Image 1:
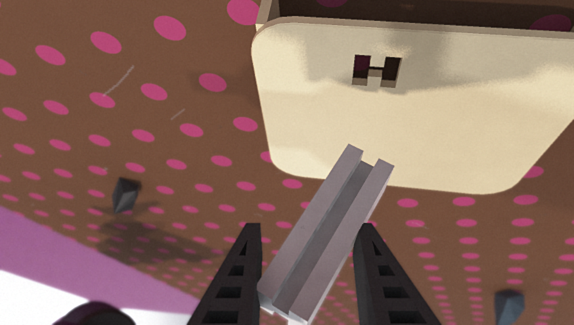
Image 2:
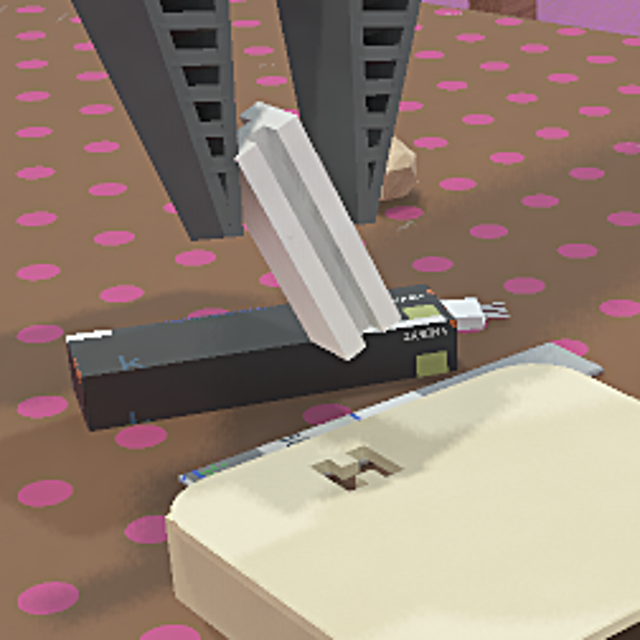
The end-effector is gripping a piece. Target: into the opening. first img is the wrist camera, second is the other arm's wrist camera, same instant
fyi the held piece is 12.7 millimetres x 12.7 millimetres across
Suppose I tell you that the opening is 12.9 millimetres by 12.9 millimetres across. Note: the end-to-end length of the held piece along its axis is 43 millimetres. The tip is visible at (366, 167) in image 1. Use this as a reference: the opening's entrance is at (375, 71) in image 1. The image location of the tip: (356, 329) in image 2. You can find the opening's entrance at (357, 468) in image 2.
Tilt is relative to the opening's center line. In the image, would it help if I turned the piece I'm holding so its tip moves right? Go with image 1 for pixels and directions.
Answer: No

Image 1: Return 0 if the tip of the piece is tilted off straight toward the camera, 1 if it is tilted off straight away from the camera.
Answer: 1

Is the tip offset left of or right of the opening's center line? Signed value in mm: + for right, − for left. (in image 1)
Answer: -0.7

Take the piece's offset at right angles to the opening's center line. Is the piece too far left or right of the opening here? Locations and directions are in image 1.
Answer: left

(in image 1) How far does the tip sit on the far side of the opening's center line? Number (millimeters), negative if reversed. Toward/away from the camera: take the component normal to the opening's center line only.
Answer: 3.2

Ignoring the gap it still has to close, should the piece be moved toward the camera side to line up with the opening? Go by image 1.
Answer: Yes
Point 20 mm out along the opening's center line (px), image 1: (372, 129)
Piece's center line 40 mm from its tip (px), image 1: (287, 301)
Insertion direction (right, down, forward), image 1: [0.14, -0.86, 0.48]
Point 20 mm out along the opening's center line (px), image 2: (351, 372)
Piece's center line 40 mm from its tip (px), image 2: (255, 143)
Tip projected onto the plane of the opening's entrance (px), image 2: (365, 475)
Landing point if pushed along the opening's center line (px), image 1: (372, 79)

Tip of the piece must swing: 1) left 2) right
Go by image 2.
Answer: 1
